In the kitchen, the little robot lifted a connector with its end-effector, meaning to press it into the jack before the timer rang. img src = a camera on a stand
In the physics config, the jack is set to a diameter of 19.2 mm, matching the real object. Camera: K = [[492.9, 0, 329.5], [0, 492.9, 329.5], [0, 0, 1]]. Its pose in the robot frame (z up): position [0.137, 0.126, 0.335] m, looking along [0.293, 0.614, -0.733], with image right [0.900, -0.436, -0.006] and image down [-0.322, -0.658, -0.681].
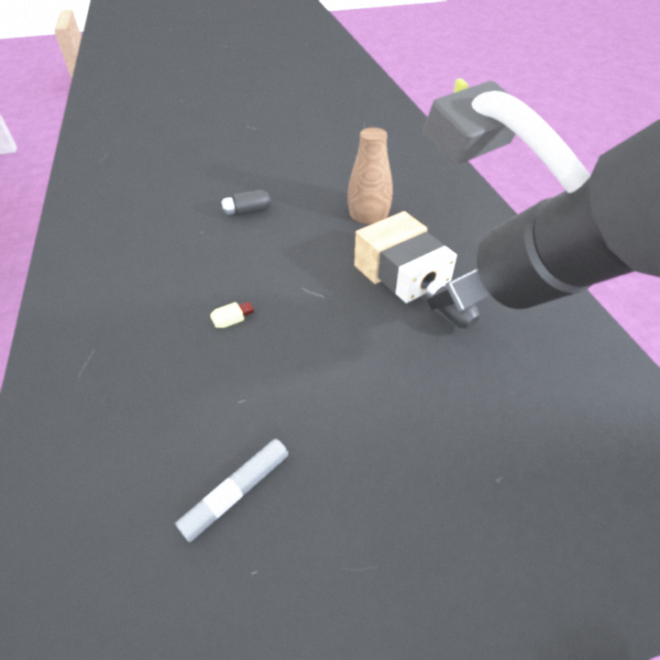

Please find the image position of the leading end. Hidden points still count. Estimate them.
[431, 285]
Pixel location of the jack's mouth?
[428, 279]
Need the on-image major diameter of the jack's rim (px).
21 px
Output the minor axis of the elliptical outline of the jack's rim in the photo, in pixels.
10 px
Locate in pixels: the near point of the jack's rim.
[424, 276]
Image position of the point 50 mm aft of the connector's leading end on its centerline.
[470, 319]
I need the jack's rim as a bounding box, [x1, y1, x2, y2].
[420, 271, 436, 288]
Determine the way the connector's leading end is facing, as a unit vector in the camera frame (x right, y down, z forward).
[-0.58, -0.64, 0.50]
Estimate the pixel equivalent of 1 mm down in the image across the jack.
1.1
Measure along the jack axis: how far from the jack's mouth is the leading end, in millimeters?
5.2 mm
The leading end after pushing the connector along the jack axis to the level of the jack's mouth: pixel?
[427, 282]
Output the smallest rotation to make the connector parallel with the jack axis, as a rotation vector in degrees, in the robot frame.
[-4, -1, -2]
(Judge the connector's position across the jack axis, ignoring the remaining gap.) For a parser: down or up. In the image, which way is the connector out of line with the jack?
down
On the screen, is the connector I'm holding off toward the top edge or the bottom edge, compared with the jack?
bottom
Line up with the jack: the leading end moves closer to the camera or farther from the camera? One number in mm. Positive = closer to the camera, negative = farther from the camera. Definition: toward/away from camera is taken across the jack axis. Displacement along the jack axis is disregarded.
2.1
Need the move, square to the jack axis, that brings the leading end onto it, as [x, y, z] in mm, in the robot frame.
[0.6, 0.1, 3.3]
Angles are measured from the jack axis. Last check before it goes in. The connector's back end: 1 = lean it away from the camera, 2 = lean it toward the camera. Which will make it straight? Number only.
2
